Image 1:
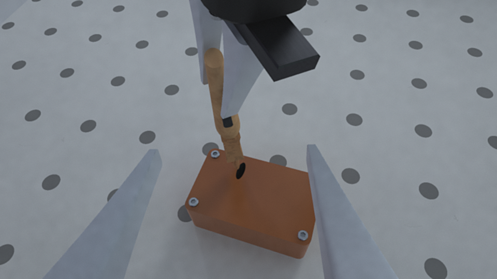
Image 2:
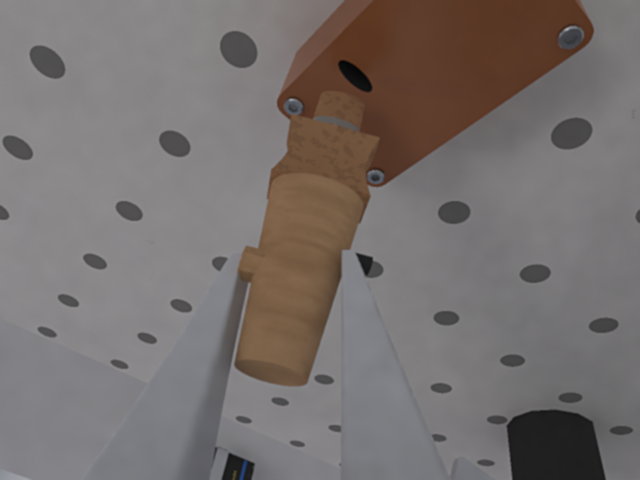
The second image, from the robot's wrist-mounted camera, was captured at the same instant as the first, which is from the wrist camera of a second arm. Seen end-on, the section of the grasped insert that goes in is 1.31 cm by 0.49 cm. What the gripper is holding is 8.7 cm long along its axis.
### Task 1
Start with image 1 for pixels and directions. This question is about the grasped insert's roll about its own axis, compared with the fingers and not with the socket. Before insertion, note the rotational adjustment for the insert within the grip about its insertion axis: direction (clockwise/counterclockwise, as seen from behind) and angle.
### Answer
Counterclockwise, 15°
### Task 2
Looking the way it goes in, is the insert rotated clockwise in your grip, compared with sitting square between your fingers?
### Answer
Yes
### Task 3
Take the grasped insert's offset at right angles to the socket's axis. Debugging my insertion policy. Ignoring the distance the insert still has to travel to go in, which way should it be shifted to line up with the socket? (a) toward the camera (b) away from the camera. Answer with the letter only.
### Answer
a
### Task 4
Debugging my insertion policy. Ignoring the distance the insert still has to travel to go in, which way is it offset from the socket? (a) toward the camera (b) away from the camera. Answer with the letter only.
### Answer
b
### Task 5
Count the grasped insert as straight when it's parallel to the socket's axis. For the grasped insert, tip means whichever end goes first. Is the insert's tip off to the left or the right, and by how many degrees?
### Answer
The right, 3°
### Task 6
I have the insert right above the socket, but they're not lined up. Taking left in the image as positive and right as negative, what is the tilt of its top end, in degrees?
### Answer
3°
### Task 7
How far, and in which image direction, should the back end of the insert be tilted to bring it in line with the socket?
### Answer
3° to the right
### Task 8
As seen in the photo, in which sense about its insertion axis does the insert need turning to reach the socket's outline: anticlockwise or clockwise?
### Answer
clockwise
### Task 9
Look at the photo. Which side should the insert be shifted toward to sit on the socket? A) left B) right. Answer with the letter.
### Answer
B
